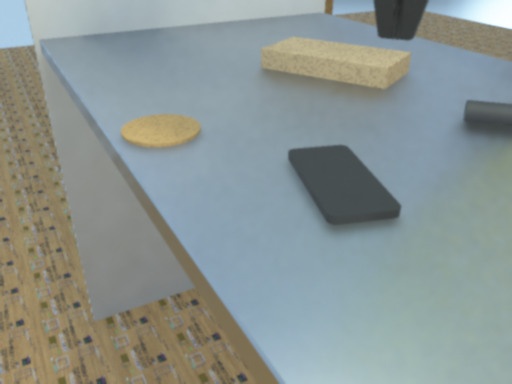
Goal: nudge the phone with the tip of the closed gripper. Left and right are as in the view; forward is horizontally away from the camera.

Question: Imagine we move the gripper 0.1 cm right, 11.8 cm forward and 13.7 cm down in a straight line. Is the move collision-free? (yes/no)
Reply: yes
